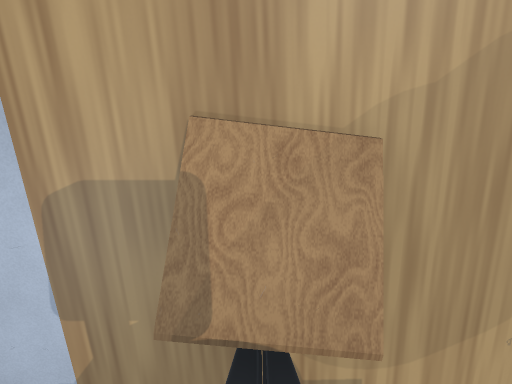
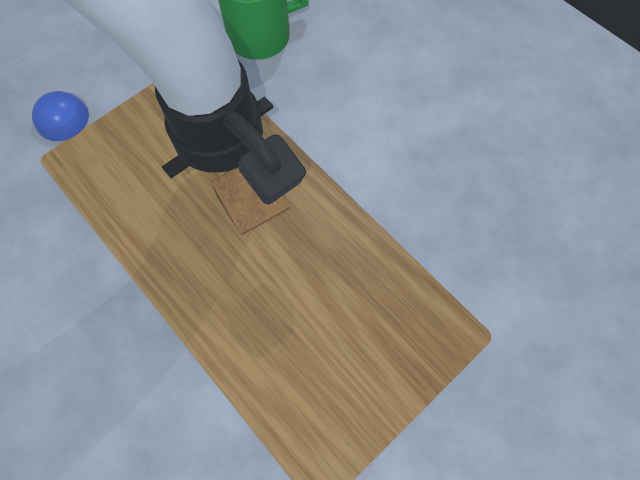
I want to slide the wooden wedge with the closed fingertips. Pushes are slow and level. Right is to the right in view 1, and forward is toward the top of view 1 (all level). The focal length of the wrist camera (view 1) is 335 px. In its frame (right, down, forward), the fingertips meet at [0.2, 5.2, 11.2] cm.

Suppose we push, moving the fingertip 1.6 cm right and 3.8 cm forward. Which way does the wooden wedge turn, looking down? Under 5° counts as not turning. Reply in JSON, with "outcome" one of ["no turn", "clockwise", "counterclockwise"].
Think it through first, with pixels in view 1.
The push goes from [261, 348] to [317, 246].
In view 1, it goes mostly up.
The center of mass is at [273, 243].
The push's line passes right of the center of mass.
Pushing up, right of the center of mass, turns it counterclockwise.
Answer: {"outcome": "counterclockwise"}

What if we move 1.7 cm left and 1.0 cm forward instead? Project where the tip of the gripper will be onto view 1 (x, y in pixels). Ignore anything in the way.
[210, 322]

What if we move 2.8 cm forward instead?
[262, 273]
